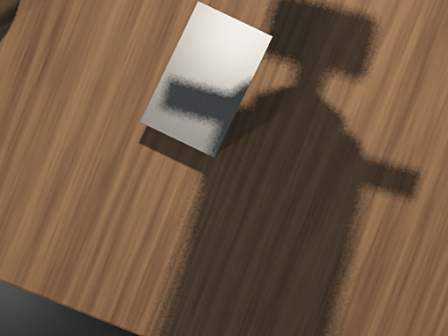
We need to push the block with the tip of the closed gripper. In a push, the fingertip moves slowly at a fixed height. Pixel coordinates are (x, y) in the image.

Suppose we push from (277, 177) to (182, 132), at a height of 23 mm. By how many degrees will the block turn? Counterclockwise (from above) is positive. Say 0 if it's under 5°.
-31

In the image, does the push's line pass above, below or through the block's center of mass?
Below it

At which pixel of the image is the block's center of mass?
(205, 83)

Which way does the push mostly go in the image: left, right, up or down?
left
